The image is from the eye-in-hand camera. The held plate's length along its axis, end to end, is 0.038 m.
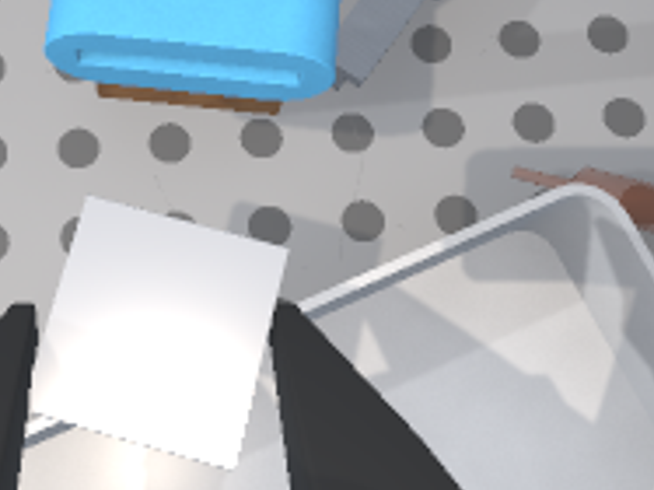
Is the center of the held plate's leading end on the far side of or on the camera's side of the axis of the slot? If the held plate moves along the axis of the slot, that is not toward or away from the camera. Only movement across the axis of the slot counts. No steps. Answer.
far side
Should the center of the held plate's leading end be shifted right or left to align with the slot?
left
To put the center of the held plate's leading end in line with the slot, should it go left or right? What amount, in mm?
3 mm left
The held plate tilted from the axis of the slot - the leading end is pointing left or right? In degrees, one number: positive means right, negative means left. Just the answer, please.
9
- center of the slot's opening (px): (188, 67)
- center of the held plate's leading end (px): (186, 224)
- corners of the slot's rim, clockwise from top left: (77, 50), (301, 73), (297, 85), (79, 62)
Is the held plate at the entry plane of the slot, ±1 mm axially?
no
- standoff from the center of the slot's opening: 22 mm
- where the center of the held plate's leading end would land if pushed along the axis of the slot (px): (199, 107)
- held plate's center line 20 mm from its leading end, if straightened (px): (175, 337)
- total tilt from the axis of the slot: 9°
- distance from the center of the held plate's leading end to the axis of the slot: 17 mm
